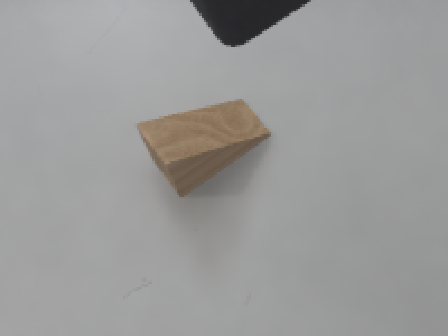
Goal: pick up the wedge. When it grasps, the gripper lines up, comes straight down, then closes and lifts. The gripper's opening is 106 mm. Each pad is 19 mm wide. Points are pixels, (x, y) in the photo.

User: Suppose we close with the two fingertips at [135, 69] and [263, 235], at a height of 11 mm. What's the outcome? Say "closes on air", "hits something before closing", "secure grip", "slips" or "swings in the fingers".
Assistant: secure grip
